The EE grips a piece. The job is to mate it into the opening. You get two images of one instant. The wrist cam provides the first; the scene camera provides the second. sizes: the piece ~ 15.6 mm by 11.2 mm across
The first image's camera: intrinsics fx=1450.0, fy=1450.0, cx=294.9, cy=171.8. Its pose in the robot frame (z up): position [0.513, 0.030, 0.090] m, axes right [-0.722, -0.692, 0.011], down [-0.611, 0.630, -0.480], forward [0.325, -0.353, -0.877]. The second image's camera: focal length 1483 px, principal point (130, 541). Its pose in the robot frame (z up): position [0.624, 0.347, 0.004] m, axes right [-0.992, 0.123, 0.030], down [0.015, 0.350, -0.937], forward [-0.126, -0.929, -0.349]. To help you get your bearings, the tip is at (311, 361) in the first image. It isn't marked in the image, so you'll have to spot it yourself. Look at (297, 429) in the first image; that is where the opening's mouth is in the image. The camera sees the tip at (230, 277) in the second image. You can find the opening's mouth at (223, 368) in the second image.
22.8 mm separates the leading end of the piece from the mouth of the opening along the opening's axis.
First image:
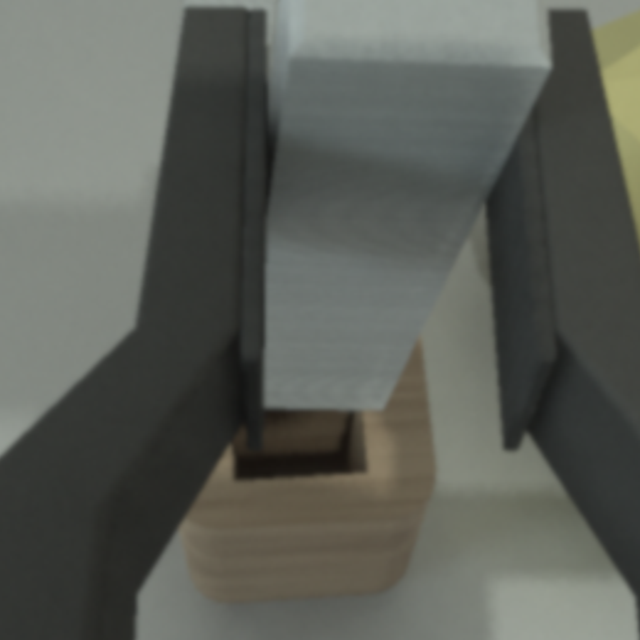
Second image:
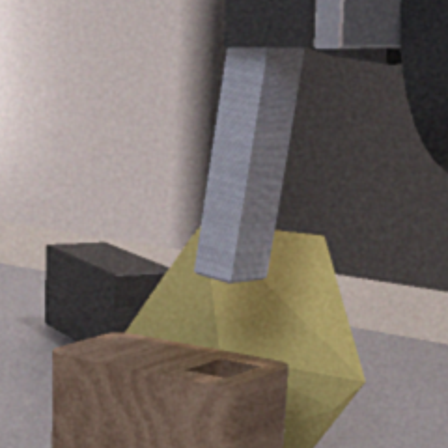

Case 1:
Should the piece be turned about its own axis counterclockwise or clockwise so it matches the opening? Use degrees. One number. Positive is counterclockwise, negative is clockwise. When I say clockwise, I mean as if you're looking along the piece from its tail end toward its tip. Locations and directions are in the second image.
4

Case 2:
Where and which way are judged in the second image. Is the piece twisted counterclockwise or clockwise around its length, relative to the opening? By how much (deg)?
Clockwise, 4°

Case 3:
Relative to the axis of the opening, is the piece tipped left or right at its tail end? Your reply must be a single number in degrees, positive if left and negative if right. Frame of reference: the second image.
-6

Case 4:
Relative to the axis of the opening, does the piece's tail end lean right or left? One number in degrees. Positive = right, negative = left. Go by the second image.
6

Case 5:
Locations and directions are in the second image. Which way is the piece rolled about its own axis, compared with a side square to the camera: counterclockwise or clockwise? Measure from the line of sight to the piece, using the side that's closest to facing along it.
Clockwise

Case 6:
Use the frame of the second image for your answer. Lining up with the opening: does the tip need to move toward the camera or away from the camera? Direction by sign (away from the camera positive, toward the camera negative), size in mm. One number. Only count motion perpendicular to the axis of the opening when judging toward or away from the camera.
-1.2

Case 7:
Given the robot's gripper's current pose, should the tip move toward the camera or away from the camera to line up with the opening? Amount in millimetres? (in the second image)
Toward, 1.2 mm
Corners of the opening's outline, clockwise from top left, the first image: (228, 386), (359, 379), (368, 473), (233, 481)
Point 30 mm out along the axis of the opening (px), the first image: (301, 339)
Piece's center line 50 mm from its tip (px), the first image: (360, 185)
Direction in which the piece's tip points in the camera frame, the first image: [-0.07, 0.40, 0.91]
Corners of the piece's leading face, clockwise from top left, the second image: (198, 274), (231, 271), (261, 279), (229, 283)
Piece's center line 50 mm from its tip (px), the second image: (263, 68)
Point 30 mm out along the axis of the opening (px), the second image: (229, 249)
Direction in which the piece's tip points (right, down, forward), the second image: [-0.13, 0.93, 0.35]
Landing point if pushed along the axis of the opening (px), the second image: (225, 367)
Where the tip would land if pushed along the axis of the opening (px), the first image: (307, 427)

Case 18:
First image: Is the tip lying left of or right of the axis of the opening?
Right

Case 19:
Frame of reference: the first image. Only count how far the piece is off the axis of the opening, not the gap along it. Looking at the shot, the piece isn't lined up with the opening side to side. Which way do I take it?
Left
